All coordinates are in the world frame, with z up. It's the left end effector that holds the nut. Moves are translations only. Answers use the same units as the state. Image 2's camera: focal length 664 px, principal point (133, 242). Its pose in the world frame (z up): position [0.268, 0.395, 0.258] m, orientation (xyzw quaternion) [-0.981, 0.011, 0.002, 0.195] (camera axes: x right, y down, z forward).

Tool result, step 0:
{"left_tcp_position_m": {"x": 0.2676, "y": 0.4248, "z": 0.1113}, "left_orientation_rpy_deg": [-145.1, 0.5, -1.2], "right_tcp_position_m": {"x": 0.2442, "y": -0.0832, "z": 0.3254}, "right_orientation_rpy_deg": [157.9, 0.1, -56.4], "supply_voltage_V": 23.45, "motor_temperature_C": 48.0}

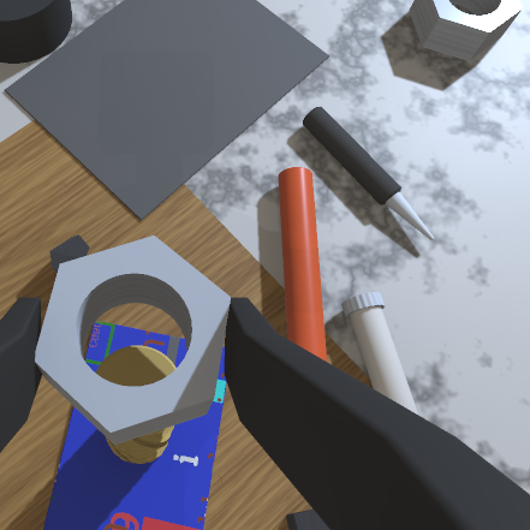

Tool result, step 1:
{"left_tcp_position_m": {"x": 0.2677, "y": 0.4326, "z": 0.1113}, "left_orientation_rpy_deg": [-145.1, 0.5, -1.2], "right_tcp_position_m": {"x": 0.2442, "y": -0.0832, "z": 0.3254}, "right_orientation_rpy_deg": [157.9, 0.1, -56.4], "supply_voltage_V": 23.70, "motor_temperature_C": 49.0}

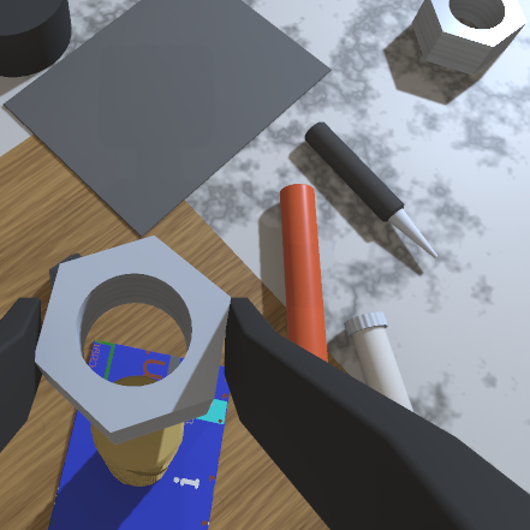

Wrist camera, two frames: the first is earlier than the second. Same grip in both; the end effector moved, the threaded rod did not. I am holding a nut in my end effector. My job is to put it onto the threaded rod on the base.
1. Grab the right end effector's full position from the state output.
{"x": 0.2442, "y": -0.0832, "z": 0.3254}
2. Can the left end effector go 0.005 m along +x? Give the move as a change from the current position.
{"x": 0.0050, "y": 0.0000, "z": 0.0000}
